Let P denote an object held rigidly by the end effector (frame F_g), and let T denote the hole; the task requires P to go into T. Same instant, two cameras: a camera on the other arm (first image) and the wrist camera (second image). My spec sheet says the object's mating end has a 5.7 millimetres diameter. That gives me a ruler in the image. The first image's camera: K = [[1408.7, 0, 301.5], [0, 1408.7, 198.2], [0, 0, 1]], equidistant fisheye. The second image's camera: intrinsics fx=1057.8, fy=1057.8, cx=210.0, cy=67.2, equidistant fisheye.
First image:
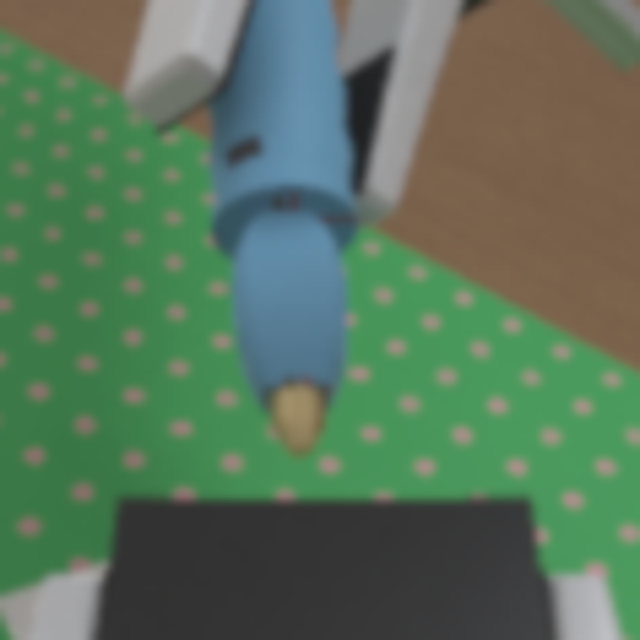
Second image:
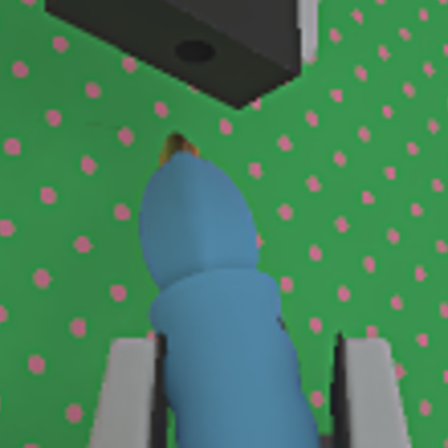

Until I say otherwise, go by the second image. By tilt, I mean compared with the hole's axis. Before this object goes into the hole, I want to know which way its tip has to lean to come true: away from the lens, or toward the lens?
Toward the lens
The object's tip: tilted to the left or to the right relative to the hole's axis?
Left
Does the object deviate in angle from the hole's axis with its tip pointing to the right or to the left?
Left
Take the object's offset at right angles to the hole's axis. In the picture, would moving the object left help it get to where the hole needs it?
No
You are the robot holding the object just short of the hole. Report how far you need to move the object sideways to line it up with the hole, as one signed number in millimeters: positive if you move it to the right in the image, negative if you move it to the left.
+2 mm
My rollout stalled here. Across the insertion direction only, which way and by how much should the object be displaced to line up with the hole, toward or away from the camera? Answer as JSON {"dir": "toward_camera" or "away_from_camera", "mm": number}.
{"dir": "toward_camera", "mm": 2}
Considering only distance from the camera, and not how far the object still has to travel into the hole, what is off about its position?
It is too far from the camera
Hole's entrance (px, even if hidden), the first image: (291, 541)
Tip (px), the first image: (300, 451)
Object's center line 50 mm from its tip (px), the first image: (274, 80)
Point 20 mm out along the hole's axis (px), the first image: (294, 387)
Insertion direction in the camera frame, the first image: [-0.01, 0.62, -0.78]
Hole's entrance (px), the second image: (195, 52)
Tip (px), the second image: (174, 138)
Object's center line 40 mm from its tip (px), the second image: (235, 391)
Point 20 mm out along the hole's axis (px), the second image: (189, 171)
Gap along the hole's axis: 14 mm
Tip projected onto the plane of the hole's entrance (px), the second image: (179, 58)
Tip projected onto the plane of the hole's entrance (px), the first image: (298, 559)
